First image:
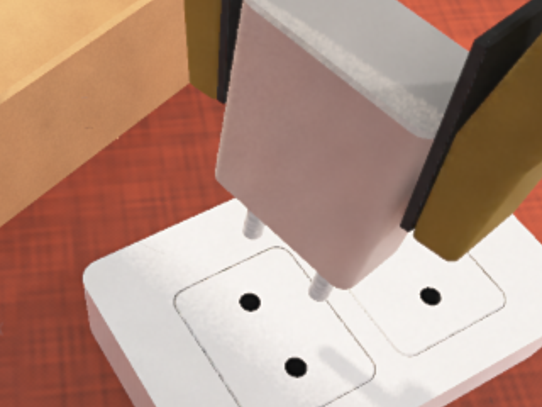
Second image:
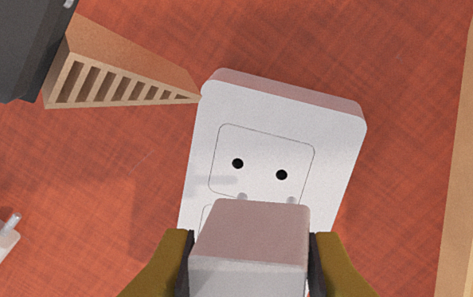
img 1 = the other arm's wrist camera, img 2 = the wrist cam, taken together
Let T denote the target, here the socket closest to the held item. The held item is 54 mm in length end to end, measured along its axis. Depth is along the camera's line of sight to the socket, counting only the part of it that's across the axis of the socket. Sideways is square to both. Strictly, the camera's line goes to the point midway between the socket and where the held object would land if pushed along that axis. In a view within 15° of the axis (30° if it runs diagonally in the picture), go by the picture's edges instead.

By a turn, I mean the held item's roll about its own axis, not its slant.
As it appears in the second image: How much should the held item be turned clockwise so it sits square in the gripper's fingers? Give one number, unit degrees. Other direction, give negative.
0
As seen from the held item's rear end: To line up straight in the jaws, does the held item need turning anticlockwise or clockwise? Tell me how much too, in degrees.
0°
